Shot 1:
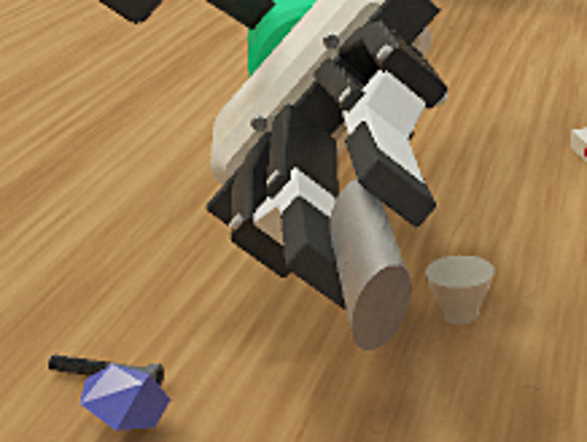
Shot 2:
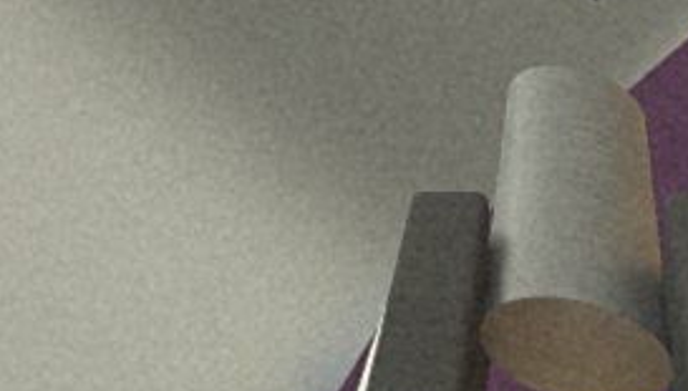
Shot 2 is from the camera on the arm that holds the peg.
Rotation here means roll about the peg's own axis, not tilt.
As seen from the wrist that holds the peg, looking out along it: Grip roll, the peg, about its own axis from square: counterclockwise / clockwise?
Clockwise

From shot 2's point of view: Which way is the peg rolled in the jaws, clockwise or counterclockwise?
Clockwise

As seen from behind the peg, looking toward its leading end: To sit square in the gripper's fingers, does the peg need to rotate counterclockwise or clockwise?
Counterclockwise

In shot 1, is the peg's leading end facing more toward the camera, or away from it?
Toward

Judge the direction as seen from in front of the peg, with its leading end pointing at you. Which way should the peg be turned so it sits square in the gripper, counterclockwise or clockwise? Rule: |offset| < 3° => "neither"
Clockwise
